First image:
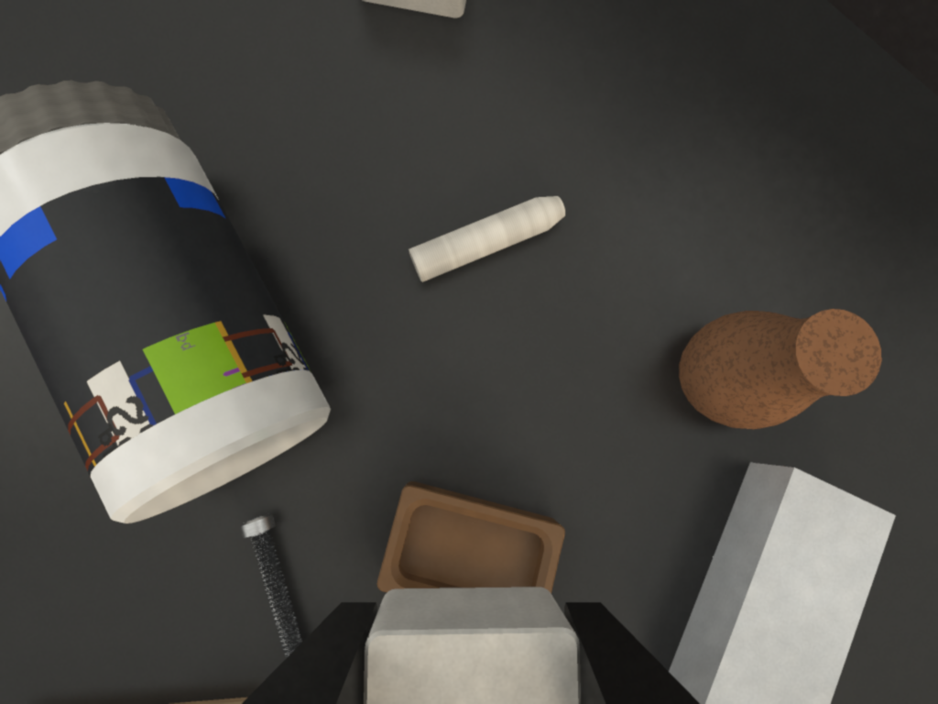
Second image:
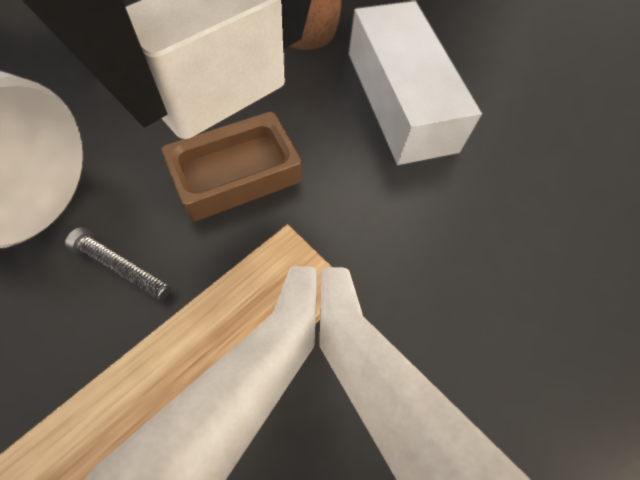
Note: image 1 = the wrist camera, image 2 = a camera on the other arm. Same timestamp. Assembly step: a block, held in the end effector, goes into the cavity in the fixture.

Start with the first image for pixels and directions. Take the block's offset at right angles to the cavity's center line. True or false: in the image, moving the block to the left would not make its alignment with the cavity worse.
False
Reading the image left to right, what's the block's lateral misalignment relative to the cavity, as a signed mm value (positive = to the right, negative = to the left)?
-2.4 mm
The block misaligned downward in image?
Yes
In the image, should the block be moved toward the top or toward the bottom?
Top
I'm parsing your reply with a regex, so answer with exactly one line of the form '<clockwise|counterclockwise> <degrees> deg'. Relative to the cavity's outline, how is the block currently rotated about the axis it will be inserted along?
counterclockwise 15 deg
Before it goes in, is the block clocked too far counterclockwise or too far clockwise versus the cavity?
counterclockwise
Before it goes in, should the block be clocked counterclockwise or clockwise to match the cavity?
clockwise
